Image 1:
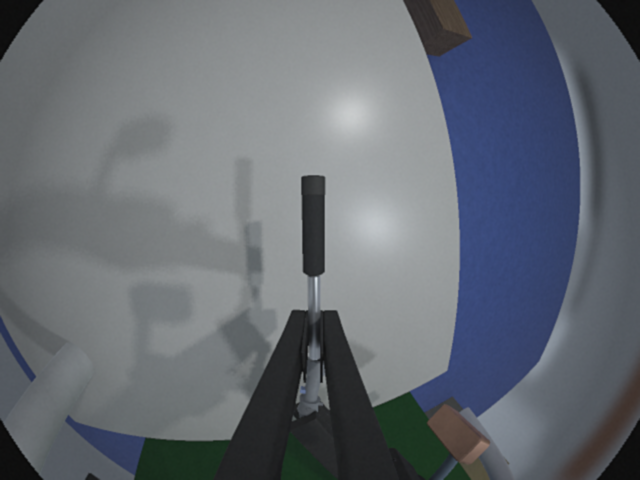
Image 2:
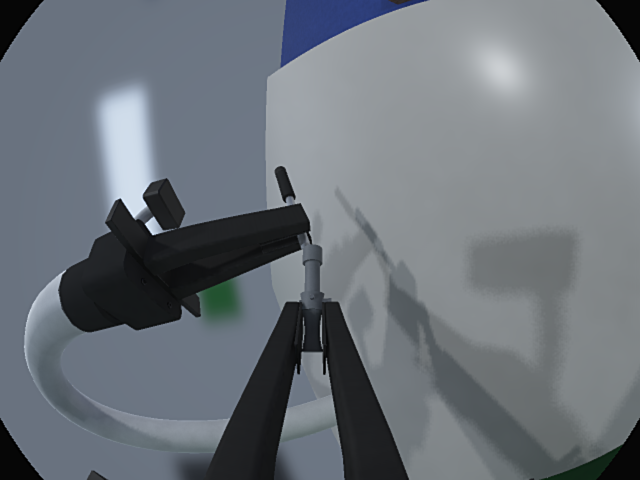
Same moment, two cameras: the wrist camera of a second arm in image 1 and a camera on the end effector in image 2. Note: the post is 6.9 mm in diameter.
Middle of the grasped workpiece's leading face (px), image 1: (317, 358)
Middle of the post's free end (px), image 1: (314, 358)
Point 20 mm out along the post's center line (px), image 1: (315, 380)
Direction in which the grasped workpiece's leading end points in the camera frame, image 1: [0.16, -0.98, 0.11]
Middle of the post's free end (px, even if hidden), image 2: (306, 247)
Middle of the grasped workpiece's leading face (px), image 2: (312, 248)
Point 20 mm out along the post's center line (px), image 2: (314, 271)
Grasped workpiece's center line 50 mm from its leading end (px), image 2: (312, 325)
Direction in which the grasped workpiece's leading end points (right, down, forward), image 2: [-0.01, -0.85, 0.52]
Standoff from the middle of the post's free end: 3.6 mm
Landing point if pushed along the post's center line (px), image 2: (311, 244)
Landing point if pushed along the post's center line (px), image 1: (317, 354)
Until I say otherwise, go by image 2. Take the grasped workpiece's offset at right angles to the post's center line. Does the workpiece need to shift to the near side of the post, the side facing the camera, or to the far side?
far
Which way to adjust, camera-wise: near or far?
Far.
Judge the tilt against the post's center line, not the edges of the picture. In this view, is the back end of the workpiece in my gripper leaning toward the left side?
Yes
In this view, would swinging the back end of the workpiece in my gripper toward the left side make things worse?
Yes
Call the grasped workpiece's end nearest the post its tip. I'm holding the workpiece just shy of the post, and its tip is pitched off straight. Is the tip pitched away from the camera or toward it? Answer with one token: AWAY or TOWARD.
TOWARD
